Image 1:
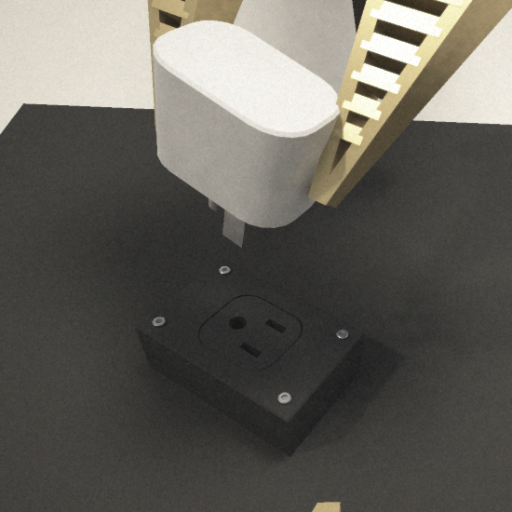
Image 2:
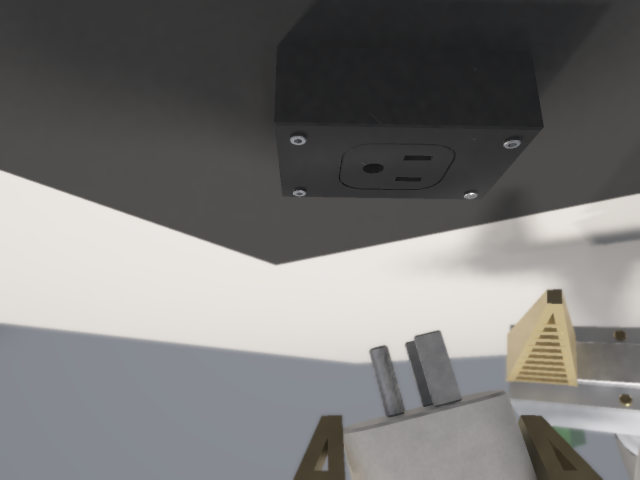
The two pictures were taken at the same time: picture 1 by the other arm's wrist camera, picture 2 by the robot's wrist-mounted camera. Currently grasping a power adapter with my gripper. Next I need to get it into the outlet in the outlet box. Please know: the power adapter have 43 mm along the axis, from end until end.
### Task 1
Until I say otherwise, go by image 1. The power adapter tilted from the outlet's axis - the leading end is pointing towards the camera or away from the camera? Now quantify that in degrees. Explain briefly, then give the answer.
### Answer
If it were straight, the power adapter would be seen about 53° from end-on
It's seen about 44° from end-on
Its back end leans 53 - 44 = 9° towards the camera, so its leading end points away from the camera
Answer: away, 9°

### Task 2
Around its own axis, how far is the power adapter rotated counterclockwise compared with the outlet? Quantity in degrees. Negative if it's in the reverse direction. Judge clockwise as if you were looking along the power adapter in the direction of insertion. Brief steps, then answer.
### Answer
Across its leading end, its midline runs from [210, 201] to [258, 234]
Matched to the outlet, that would run from [211, 201] to [258, 235]
So it's rolled about 2° counterclockwise
Answer: 2
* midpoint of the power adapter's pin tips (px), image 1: [234, 217]
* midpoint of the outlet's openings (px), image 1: [251, 330]
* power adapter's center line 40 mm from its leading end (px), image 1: [249, 86]
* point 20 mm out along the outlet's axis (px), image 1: [245, 288]
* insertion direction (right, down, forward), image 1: [-0.09, 0.67, 0.73]
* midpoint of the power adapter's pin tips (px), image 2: [401, 341]
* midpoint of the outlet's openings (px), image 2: [394, 168]
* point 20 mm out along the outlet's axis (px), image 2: [398, 237]
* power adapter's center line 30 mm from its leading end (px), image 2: [438, 473]
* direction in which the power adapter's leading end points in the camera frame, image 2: [-0.23, -0.92, 0.31]
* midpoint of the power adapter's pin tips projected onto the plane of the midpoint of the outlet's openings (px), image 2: [392, 168]
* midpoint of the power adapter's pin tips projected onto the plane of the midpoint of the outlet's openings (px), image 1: [250, 329]
